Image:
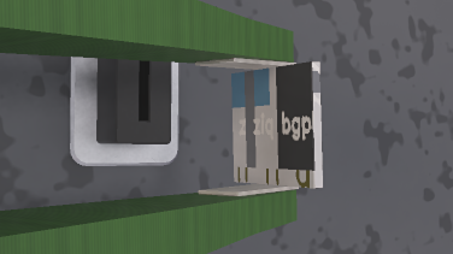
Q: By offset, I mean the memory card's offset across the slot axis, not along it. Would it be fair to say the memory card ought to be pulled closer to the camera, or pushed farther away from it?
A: pulled

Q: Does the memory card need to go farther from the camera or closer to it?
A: Closer to the camera, by 4 mm.

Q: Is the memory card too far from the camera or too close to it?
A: Too far from the camera, by 4 mm.

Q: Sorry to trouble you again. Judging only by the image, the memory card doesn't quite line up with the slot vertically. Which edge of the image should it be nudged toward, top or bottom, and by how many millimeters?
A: Top, 15 mm

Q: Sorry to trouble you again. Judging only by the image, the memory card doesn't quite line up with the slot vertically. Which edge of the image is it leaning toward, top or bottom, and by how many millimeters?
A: Bottom, 15 mm

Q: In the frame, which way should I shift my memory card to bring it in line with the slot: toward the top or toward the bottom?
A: top

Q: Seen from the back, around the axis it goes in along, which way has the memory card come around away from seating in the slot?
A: Counterclockwise

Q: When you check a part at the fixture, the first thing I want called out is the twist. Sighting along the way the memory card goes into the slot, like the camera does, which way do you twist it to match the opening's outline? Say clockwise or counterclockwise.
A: clockwise
